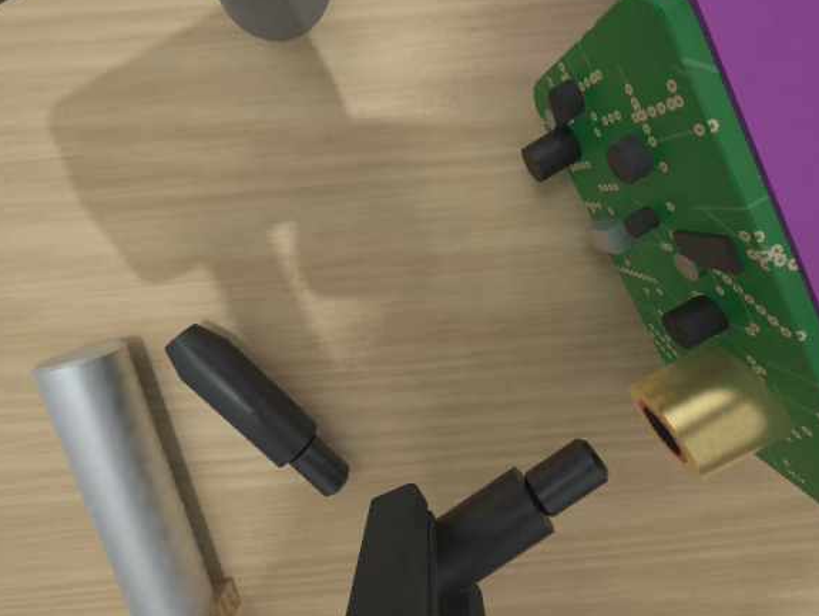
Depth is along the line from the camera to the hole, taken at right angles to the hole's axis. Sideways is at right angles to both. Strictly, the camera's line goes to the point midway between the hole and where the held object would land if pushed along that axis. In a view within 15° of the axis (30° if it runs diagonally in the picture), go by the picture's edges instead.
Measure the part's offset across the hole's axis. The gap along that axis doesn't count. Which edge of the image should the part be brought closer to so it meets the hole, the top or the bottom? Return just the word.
bottom
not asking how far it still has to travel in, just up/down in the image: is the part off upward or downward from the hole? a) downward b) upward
b
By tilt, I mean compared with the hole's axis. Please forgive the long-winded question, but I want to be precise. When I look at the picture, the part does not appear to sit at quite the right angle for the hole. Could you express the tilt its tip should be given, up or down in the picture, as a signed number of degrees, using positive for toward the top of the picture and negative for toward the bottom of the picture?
-5°
